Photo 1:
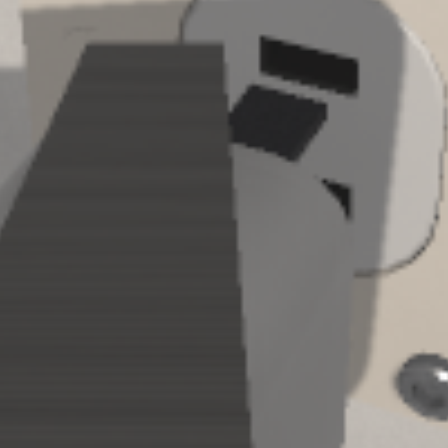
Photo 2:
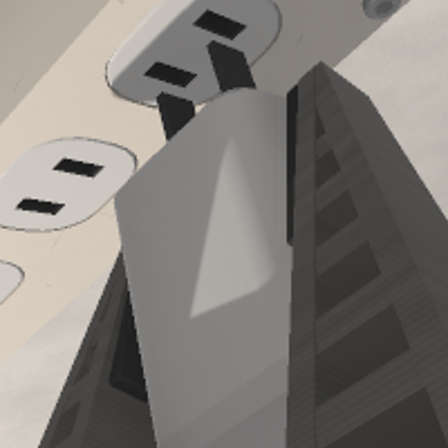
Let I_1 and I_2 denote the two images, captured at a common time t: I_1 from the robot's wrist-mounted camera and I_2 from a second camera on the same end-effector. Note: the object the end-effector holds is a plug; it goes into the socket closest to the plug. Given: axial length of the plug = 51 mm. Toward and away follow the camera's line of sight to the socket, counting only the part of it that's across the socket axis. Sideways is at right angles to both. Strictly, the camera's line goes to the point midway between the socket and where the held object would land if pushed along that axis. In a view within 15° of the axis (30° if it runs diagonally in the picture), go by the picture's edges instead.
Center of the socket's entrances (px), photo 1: [306, 130]
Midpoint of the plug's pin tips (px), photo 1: [289, 163]
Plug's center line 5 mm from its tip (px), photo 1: [264, 200]
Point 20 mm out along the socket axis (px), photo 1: [200, 283]
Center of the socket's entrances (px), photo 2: [195, 50]
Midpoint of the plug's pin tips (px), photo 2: [198, 73]
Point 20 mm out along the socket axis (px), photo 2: [226, 153]
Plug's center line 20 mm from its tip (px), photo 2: [231, 182]
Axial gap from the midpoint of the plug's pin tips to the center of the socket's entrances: 5 mm
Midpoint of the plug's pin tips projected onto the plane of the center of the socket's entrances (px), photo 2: [192, 50]
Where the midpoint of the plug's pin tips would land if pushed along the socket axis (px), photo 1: [311, 130]
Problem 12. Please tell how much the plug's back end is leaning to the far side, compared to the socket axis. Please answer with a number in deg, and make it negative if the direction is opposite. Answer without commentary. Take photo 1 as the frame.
0
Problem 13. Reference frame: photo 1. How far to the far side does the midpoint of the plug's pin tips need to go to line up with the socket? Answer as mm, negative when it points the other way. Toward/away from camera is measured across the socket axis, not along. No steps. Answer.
0
